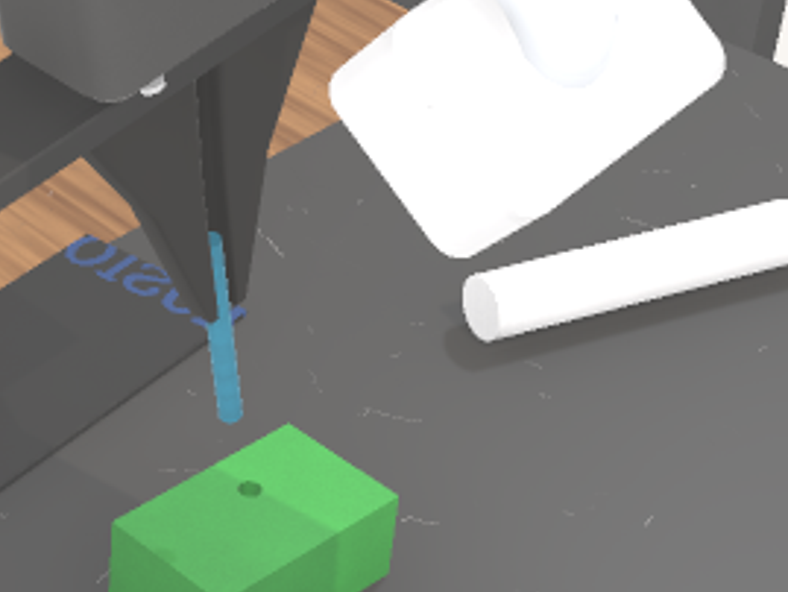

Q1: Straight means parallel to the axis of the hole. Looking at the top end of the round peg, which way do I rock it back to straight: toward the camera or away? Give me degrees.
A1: Away from the camera, 10°
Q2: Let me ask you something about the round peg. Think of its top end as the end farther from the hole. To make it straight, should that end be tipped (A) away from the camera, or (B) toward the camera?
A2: A
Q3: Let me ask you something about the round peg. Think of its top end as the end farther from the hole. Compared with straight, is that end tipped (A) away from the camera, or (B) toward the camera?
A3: B
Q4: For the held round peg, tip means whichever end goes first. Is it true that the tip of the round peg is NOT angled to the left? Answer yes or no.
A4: yes
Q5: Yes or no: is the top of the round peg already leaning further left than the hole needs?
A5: yes
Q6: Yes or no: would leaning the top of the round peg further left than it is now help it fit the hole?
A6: no
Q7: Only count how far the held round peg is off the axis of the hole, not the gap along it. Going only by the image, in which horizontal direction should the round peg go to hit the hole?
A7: Rightward
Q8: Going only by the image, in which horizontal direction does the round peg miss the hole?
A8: Leftward
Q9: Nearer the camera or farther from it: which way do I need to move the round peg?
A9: Farther from it.
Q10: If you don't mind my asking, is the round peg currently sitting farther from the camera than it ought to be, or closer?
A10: closer
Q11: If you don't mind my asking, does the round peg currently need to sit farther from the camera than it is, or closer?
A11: farther
